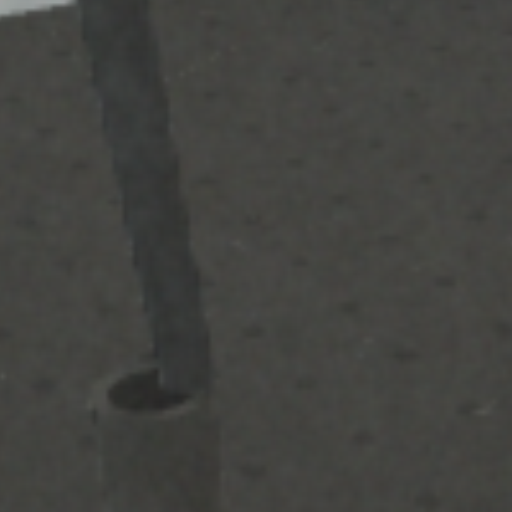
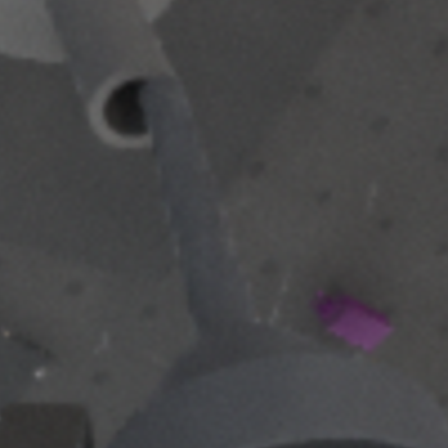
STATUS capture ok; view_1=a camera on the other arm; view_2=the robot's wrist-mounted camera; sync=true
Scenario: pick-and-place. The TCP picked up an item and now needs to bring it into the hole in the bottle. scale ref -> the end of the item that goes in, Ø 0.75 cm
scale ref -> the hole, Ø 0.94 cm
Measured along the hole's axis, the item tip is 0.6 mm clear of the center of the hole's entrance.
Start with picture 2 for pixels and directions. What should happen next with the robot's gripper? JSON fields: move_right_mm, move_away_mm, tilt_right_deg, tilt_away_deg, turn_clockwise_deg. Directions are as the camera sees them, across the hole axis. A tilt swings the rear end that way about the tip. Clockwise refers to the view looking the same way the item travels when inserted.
{"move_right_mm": -3.9, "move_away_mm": 0.9, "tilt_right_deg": 5, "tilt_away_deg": 3, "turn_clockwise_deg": 0}
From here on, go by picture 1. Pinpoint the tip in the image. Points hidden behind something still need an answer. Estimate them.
(189, 380)
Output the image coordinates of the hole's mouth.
(152, 390)
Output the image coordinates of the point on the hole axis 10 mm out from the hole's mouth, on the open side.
(141, 305)
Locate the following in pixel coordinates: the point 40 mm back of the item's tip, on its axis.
(114, 8)
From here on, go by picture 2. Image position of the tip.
(162, 94)
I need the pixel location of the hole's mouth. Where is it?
(137, 108)
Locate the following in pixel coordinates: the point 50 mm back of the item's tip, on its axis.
(231, 345)
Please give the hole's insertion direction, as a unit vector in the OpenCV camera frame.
[-0.31, -0.70, 0.64]
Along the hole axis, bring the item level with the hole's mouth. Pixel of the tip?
(161, 91)
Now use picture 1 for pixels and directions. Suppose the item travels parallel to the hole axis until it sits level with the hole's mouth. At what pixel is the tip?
(189, 386)
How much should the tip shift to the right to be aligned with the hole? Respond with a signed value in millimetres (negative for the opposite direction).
-4.0
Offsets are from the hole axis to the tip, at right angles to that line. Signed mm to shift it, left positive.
4.0 mm
